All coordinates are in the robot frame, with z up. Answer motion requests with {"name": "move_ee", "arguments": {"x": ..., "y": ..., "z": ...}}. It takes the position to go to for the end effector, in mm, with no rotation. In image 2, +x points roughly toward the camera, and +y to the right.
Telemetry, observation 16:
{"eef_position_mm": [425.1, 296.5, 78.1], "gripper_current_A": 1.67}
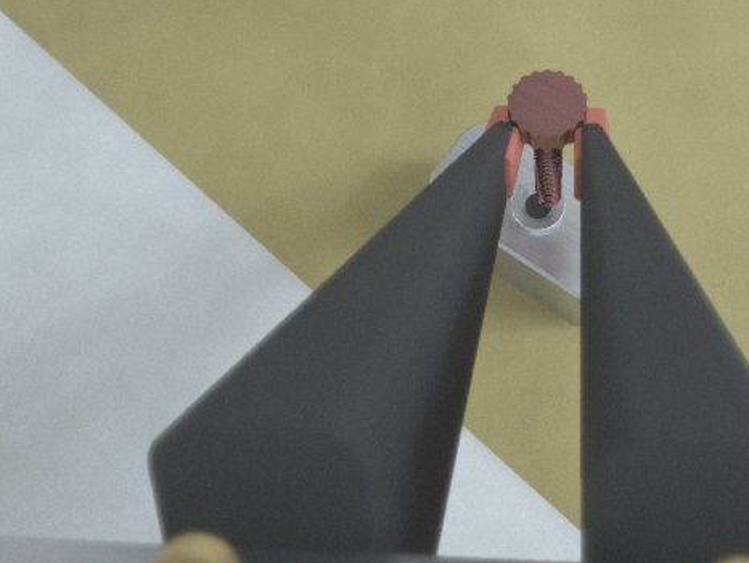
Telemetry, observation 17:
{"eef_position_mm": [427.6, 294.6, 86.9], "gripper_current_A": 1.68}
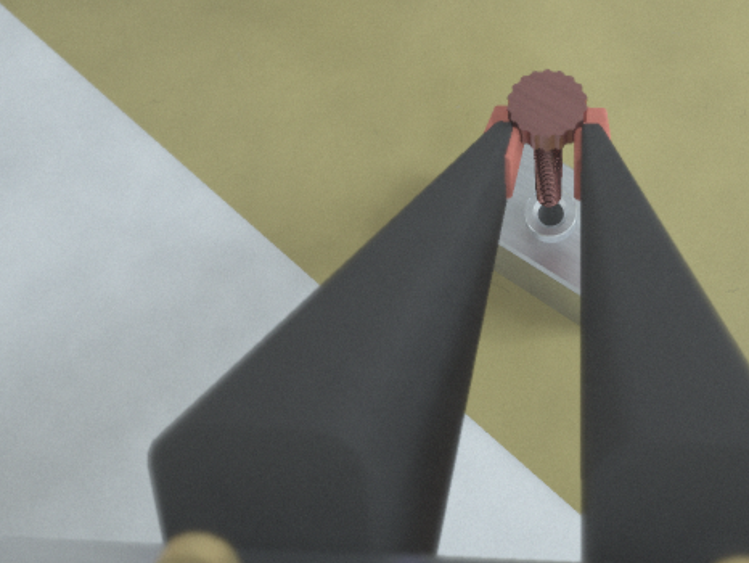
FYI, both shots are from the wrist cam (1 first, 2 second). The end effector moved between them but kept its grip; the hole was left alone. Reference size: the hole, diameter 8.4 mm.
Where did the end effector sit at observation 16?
[425.1, 296.5, 78.1]
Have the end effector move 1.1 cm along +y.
{"name": "move_ee", "arguments": {"x": 427.6, "y": 305.6, "z": 86.9}}
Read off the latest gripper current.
1.68 A
